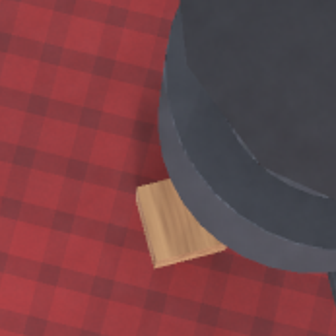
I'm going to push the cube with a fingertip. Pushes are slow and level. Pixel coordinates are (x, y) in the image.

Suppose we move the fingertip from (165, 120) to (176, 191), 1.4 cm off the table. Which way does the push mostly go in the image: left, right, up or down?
down

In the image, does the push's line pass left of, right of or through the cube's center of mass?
Through it

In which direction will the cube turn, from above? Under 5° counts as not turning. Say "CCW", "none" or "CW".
none
